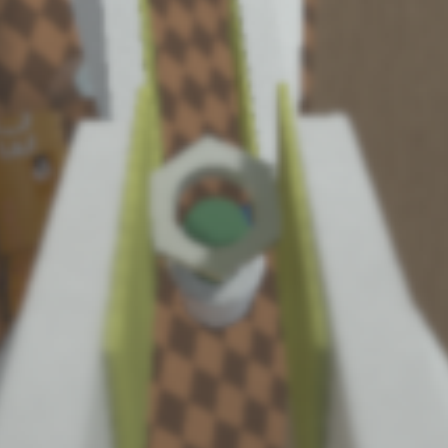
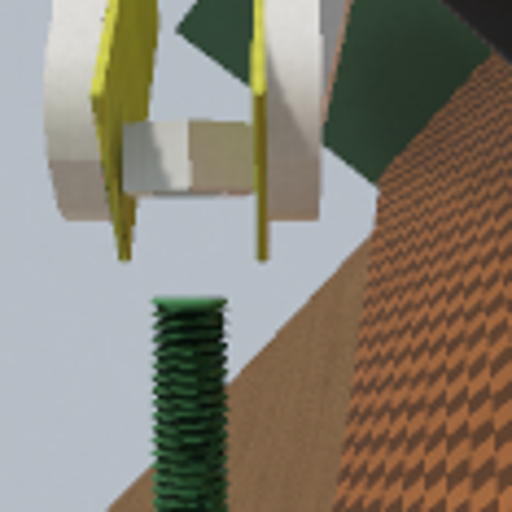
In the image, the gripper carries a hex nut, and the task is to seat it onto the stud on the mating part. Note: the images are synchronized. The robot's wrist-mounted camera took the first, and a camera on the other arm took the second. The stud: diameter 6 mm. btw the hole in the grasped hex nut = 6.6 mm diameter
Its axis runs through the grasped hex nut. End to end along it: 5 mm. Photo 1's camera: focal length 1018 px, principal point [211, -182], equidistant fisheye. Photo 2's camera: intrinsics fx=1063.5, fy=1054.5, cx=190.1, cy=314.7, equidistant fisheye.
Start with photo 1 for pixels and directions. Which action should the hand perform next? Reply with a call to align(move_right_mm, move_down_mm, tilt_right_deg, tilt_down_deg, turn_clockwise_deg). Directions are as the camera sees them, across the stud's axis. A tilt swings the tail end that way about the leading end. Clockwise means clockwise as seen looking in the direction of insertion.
align(0.0, 0.0, 0, 0, 0)
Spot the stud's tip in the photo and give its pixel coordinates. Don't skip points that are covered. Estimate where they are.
[215, 230]
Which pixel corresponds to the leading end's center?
[215, 216]
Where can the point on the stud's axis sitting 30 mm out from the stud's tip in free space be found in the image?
[213, 158]
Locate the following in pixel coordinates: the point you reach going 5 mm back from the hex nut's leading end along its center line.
[214, 206]
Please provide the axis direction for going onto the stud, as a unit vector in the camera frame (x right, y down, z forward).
[0.01, 0.52, 0.85]
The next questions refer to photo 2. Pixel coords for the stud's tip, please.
[189, 298]
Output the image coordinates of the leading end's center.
[189, 195]
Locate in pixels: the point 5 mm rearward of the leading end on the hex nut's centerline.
[189, 128]
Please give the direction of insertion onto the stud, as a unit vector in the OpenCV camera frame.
[0.00, 1.00, 0.07]
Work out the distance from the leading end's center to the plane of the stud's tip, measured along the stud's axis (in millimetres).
7.7 mm
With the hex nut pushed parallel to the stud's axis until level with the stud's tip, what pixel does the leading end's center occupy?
[189, 298]
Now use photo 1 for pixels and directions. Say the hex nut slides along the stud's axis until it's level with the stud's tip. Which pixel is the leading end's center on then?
[215, 230]
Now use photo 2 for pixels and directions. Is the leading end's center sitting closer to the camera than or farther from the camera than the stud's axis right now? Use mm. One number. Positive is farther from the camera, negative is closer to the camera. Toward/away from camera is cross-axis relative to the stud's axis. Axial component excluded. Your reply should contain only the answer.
0.0
